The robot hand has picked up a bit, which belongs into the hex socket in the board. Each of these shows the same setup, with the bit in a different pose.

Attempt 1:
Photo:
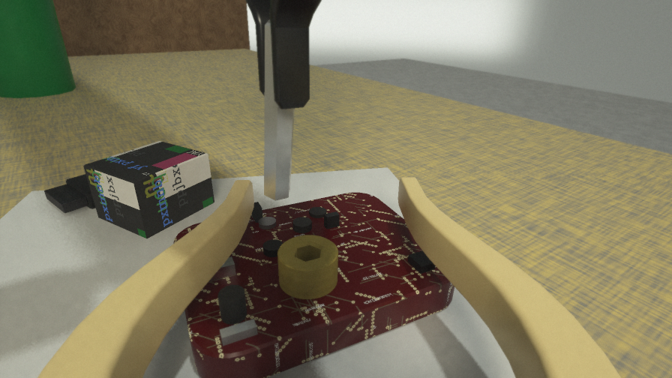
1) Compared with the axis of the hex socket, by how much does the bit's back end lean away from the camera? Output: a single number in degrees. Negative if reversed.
-10
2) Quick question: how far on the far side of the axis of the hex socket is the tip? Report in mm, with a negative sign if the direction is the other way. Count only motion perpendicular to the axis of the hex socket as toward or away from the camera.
5.3
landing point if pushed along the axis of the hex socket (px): [279, 242]
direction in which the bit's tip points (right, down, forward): [-0.11, 0.81, 0.57]

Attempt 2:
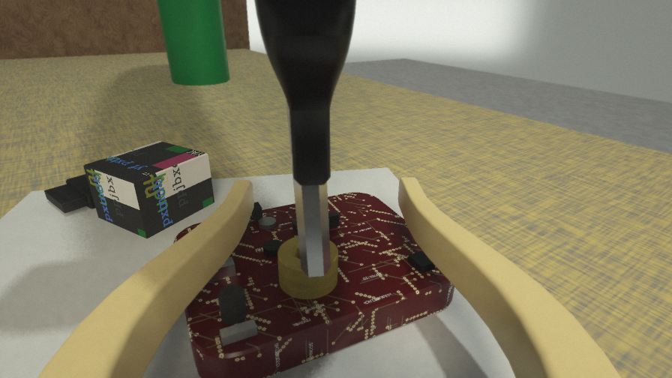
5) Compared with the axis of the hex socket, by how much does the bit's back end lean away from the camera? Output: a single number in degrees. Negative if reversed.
-1
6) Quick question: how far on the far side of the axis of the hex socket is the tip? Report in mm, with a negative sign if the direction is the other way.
-11.9
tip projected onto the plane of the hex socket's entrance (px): [316, 274]
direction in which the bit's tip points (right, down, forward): [0.03, 0.89, 0.46]

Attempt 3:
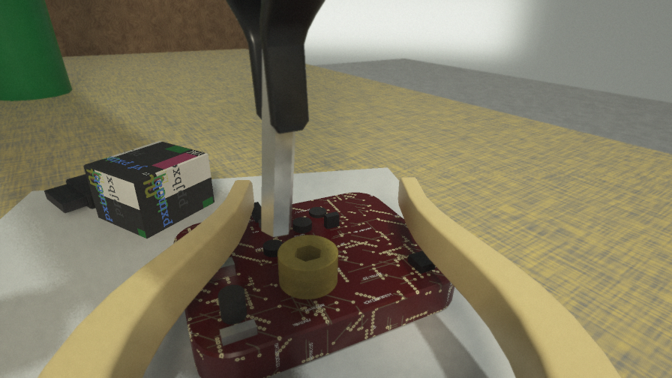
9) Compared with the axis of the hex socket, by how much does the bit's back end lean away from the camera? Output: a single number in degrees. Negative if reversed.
-2
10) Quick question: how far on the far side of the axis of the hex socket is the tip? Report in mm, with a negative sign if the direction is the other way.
-9.7
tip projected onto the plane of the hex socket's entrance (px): [278, 272]
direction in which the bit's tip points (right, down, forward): [-0.09, 0.89, 0.45]

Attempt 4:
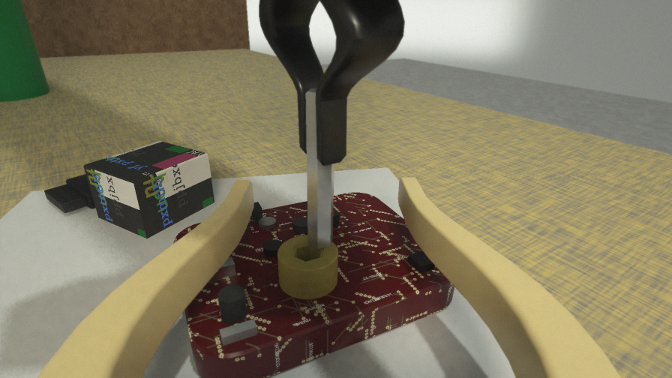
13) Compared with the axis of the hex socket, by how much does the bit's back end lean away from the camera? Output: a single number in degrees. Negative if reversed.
0
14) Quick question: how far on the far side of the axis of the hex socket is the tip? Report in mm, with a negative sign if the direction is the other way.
4.0
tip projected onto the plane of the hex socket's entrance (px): [320, 243]
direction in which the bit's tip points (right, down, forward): [-0.02, 0.90, 0.44]

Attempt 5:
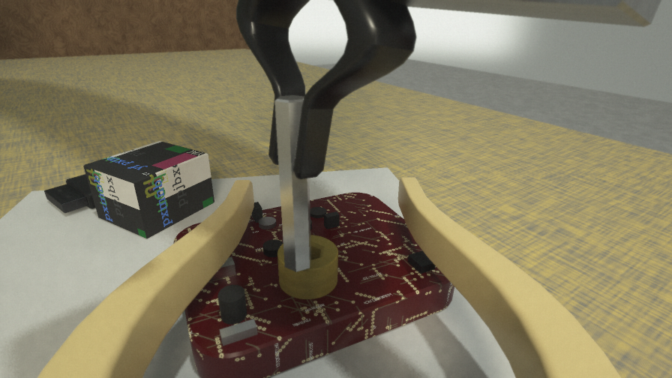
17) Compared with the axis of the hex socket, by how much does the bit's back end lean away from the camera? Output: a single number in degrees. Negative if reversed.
3
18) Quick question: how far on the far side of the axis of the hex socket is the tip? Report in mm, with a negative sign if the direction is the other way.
-7.3
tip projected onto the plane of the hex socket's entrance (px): [298, 265]
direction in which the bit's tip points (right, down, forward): [0.00, 0.92, 0.40]

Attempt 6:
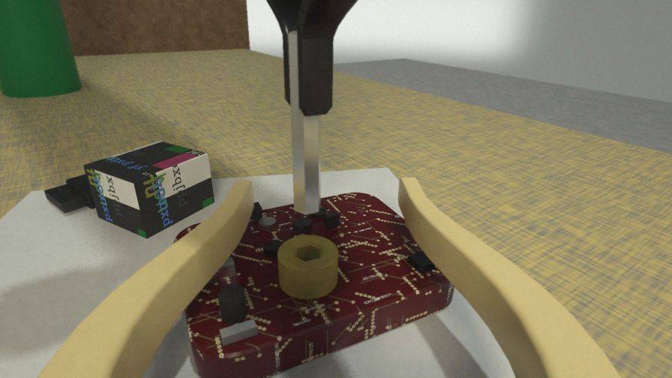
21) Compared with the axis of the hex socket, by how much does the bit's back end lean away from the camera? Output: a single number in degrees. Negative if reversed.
0
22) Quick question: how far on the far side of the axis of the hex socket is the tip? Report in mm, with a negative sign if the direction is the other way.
0.0
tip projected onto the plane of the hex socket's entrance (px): [308, 250]
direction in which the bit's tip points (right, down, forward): [-0.02, 0.90, 0.44]

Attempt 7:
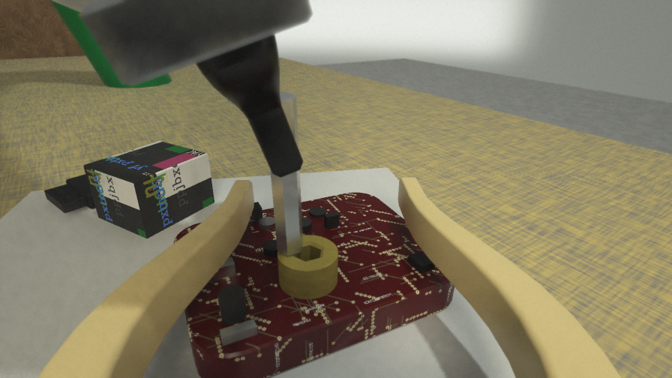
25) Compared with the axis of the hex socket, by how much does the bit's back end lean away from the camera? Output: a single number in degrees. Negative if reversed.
-5
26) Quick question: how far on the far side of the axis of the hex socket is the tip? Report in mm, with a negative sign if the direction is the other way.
1.1
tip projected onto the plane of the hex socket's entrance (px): [290, 249]
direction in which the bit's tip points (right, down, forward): [-0.01, 0.86, 0.51]
